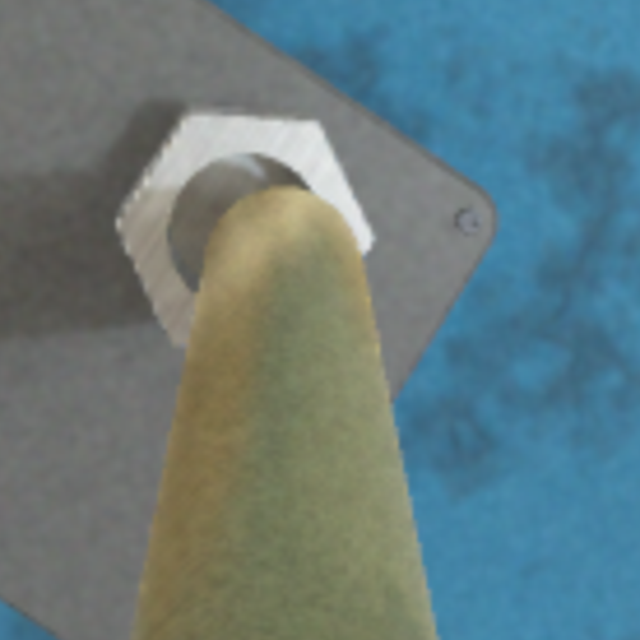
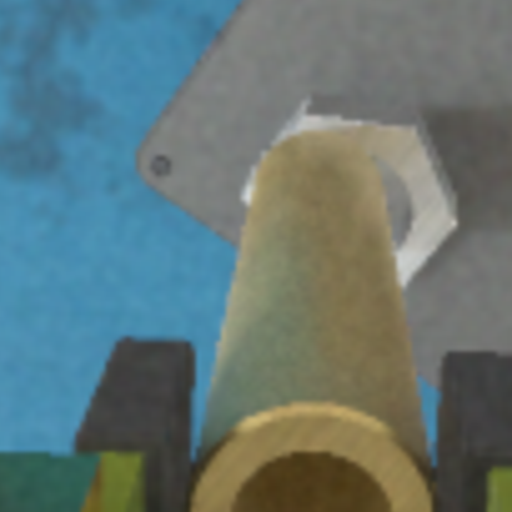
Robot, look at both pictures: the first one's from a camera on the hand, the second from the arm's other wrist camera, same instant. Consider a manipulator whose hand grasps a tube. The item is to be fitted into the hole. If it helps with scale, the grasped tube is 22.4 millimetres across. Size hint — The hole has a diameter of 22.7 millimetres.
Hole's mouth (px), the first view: (246, 232)
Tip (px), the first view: (283, 265)
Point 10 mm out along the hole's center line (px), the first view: (249, 247)
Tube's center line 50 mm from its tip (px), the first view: (283, 436)
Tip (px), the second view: (317, 193)
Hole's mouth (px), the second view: (348, 211)
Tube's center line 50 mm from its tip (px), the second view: (316, 290)
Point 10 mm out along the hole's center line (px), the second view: (344, 233)
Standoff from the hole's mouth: 3.0 mm
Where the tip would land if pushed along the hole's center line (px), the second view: (319, 187)
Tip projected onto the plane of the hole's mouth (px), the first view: (281, 260)
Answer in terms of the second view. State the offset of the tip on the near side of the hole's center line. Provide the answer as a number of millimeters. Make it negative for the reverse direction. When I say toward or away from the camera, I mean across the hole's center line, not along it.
3.3
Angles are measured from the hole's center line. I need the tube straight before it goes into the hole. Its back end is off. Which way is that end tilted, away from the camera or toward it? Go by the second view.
Toward the camera.
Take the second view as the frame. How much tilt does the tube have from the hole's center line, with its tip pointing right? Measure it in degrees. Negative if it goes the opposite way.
-4
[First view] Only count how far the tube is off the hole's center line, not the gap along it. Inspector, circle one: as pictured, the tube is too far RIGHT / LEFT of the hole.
Right
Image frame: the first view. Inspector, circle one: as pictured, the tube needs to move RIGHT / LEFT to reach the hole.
Left
